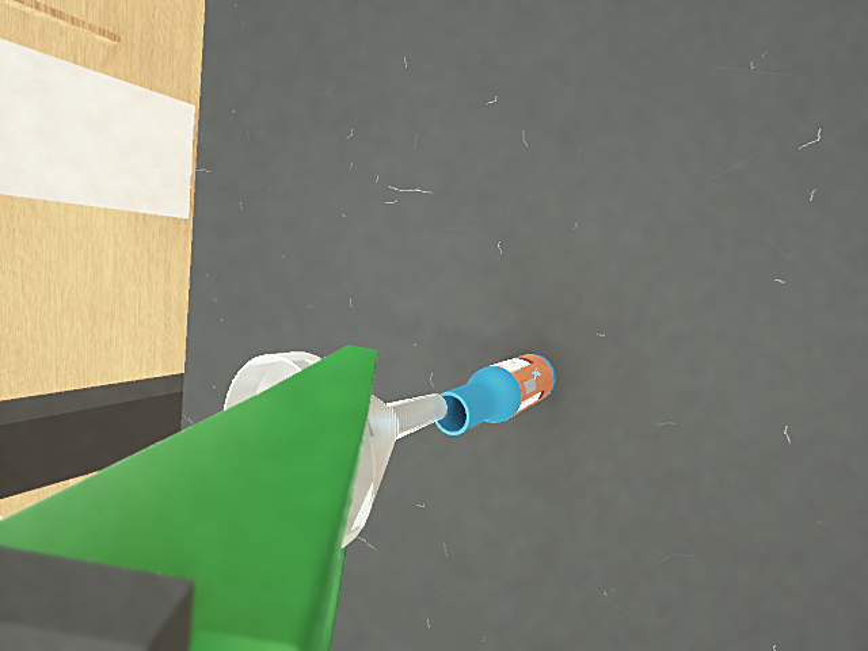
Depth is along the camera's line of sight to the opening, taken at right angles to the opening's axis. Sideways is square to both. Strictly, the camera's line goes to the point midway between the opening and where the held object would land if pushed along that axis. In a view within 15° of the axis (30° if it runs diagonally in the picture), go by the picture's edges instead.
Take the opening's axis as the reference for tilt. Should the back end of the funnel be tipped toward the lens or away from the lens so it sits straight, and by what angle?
Toward the lens, 2°

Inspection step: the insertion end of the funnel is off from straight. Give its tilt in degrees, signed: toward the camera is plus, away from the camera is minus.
2°

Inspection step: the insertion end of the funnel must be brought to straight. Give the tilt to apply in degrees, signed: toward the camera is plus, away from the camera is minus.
-2°

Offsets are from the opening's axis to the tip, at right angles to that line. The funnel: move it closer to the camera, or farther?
Closer

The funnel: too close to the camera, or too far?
Too far

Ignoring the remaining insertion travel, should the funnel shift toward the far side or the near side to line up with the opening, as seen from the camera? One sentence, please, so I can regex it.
It should shift toward the near side.

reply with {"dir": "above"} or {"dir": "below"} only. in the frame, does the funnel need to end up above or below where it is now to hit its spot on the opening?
{"dir": "below"}

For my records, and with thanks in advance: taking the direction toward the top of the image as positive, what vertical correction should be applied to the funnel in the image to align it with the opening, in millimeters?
-5.0 mm

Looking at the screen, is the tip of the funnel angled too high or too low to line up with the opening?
Too low

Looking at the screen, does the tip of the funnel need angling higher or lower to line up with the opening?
Higher
